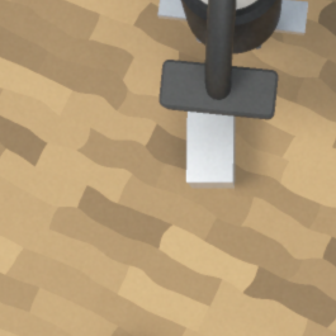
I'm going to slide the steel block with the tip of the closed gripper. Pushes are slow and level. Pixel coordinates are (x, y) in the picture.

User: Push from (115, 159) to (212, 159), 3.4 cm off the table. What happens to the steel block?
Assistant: It slides, and turns counterclockwise by about 25° (seen from above).
